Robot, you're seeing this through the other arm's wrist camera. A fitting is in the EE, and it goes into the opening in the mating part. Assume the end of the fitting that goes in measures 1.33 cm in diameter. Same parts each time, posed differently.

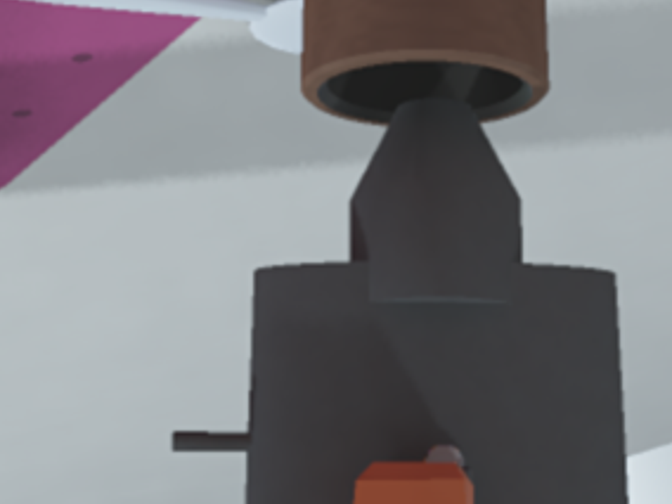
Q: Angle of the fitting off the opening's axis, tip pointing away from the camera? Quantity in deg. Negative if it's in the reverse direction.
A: 0
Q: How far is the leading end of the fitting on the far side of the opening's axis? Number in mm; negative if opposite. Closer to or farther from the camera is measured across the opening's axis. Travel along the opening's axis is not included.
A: +3
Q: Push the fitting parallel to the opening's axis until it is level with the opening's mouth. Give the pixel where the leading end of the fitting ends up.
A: [434, 107]

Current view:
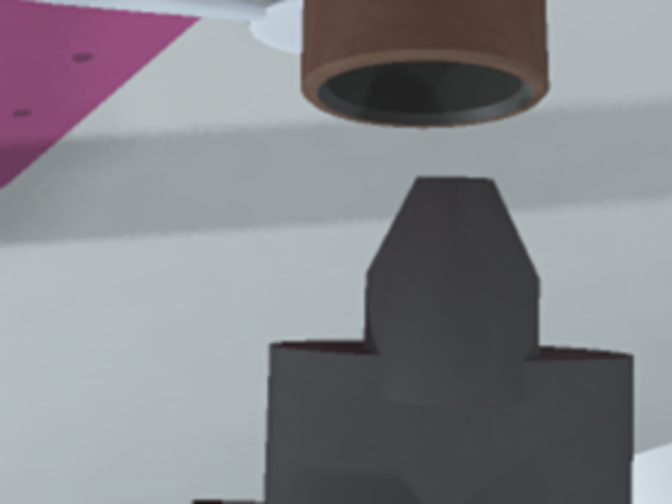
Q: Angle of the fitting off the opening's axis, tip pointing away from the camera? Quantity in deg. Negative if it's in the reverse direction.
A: -16
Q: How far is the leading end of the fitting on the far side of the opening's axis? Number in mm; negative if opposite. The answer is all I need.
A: +2
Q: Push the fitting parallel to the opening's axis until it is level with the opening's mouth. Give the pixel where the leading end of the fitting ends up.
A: [453, 100]

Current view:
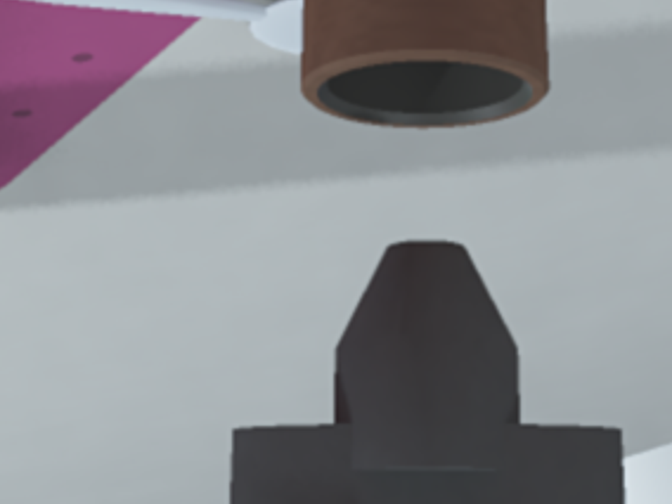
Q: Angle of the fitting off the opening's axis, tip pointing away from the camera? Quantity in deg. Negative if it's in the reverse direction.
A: 0
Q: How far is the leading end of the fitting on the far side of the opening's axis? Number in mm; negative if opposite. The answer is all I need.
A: 0
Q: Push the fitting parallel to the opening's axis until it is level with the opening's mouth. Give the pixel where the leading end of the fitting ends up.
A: [424, 95]

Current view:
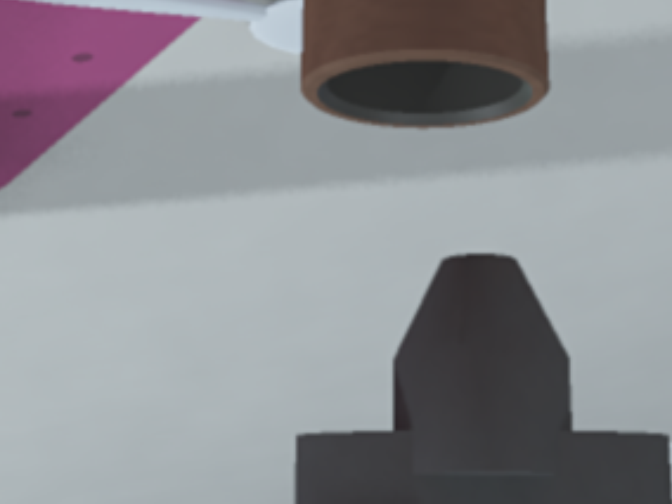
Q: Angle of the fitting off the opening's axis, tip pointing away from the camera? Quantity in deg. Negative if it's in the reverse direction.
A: 0
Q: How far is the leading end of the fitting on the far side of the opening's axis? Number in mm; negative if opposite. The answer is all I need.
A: +5
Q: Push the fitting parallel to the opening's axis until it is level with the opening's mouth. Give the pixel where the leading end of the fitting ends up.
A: [476, 113]

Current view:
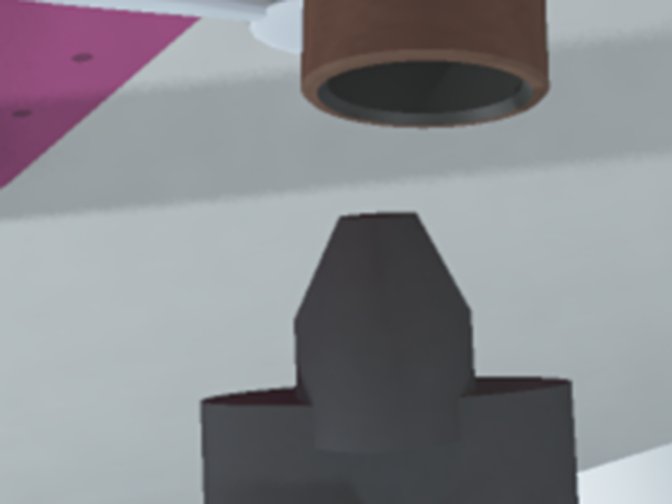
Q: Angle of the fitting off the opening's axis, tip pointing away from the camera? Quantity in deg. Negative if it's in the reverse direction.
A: -17
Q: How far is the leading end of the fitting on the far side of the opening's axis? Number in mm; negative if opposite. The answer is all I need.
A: 0
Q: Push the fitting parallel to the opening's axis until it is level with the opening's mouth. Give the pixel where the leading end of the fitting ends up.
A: [378, 95]

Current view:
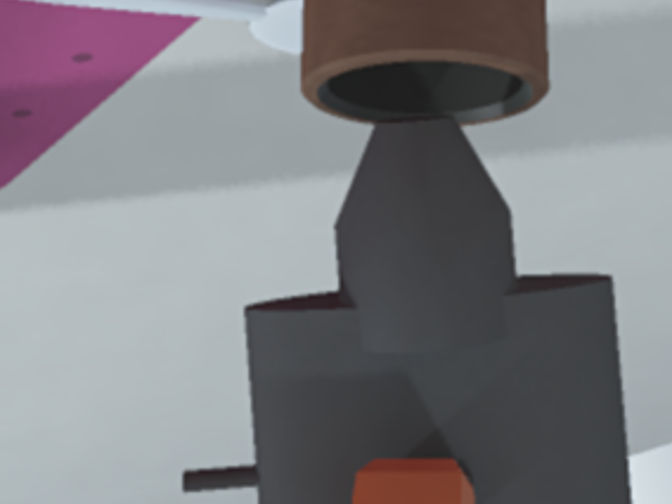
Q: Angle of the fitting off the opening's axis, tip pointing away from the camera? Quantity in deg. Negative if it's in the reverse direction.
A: -20
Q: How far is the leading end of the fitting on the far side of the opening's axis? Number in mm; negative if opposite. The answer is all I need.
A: -3
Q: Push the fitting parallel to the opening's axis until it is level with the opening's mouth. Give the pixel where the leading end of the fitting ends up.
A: [414, 84]

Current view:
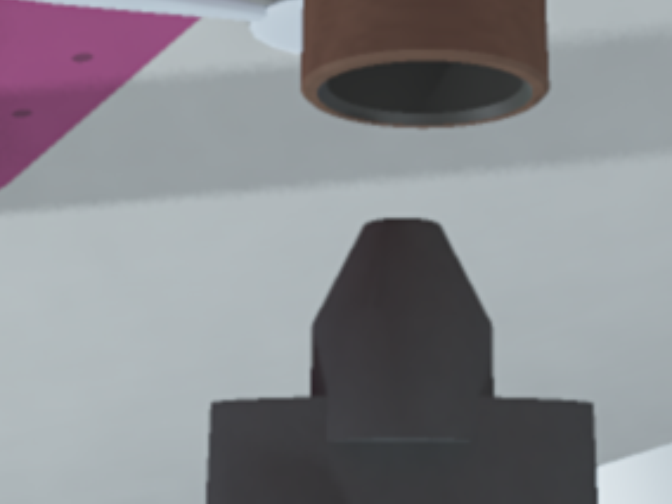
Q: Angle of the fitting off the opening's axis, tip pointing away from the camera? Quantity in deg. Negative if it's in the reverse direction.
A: 0
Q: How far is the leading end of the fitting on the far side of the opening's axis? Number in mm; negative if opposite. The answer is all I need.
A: +1
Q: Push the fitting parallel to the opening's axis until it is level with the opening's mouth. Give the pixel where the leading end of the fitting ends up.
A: [402, 99]

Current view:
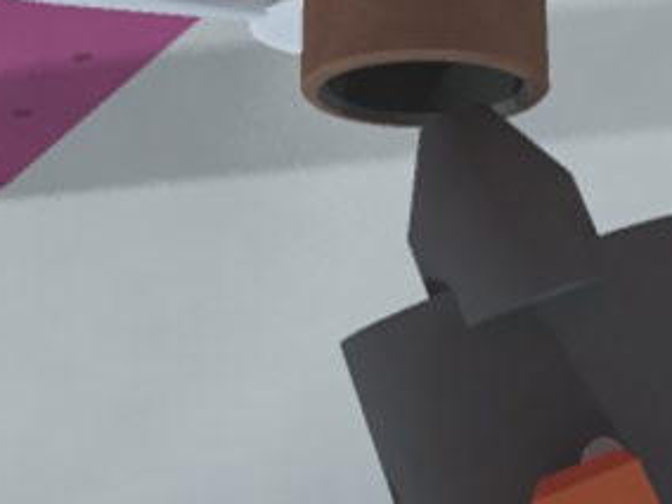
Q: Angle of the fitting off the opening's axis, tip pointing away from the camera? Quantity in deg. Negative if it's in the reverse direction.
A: +4
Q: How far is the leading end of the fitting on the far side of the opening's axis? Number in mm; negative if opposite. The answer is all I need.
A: 0
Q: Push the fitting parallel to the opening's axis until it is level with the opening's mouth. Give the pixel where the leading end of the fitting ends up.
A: [454, 93]
